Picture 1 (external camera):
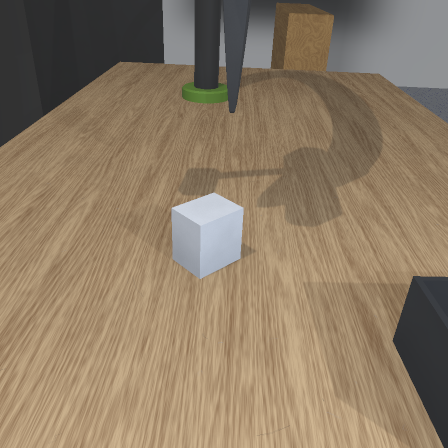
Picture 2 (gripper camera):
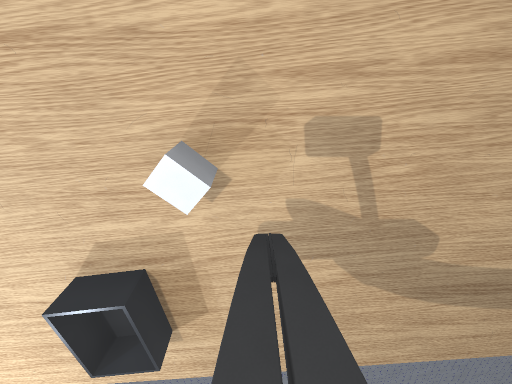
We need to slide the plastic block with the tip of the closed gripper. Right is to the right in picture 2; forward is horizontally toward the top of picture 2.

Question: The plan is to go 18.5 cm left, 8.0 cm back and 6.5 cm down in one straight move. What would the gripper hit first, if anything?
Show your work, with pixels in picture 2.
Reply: Path of the gripper's tip: [268, 235] to [80, 264]
Height above the table: 10.4 cm to 3.9 cm
Nothing is in the way.
Answer: Nothing
